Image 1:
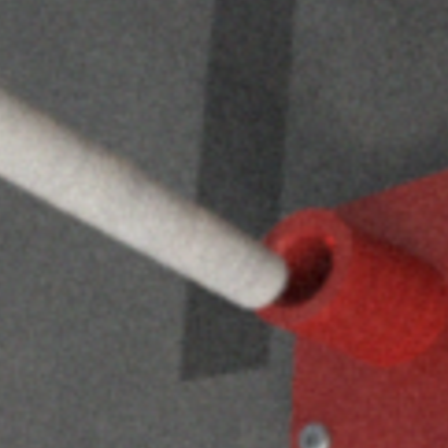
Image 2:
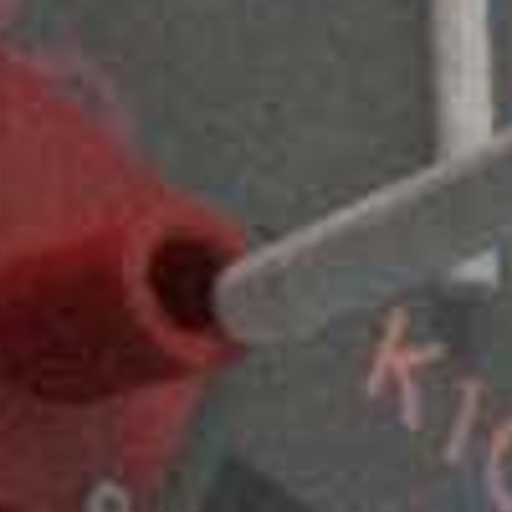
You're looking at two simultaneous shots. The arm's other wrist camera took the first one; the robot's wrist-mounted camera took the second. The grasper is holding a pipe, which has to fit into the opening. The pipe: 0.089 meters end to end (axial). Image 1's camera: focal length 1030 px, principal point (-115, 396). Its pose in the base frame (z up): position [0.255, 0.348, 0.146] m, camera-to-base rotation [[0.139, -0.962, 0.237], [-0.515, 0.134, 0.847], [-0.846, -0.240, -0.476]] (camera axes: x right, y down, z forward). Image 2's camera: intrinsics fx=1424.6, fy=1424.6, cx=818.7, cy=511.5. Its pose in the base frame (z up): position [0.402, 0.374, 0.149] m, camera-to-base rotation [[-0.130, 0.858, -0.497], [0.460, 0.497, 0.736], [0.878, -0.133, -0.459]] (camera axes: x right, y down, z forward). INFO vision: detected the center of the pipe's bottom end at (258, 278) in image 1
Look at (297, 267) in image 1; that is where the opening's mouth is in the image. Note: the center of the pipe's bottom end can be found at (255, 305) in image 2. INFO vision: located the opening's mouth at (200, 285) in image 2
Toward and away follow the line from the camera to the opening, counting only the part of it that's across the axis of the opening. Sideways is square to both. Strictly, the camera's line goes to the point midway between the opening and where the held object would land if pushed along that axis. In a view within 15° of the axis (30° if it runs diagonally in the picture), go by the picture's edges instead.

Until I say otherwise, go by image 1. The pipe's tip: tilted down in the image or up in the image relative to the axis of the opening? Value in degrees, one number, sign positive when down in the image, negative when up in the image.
4
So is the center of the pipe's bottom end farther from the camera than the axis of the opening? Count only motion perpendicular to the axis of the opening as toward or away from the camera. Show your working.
Image 1: tip at (258, 278), opening at (297, 267)
Image 2: tip at (255, 305), opening at (200, 285)
Let g be the gap along the axis, d the offset away from image 1's camera, and s the offset downward in image 1
s ≈ 3.8 mm
In image 1 it looks 4.1 mm out along the axis: 0.69 g + 0.72 d - 0.01 s = 4.1
In image 2 it looks 3.6 mm across the axis (down is positive): 0.99 d - 0.1 s = 3.6
Solving: g = 1.8 mm, d = 4.0 mm
Answer: Yes
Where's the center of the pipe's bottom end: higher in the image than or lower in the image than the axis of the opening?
Lower
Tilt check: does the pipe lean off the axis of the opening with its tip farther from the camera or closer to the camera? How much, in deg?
Farther, 6°
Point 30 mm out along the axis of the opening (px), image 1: (147, 198)
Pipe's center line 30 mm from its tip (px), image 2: (443, 217)
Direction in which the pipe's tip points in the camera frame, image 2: [-0.81, 0.20, 0.55]
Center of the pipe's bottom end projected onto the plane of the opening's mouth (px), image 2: (242, 309)
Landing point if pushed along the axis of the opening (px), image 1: (266, 282)
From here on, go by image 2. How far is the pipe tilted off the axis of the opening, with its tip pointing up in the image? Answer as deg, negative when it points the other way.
-6
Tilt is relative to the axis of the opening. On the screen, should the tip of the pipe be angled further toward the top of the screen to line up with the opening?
Yes
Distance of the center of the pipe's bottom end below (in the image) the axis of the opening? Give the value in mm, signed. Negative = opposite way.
3.5
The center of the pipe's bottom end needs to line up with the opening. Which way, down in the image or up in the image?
Up
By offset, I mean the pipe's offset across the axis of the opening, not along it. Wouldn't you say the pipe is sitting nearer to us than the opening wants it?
No
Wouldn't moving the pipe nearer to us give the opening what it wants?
Yes
